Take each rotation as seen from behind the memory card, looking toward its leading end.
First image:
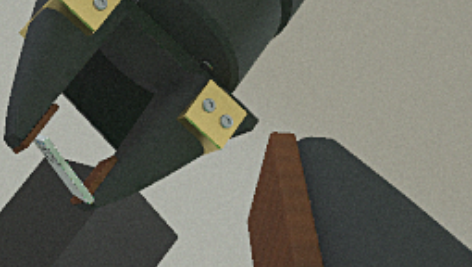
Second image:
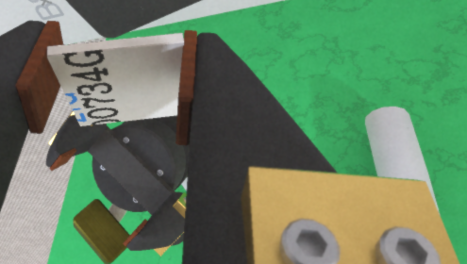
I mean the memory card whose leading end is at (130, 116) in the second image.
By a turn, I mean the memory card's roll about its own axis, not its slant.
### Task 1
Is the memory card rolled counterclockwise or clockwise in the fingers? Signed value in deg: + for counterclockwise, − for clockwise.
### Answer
11.9

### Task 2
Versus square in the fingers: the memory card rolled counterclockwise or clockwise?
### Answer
Counterclockwise
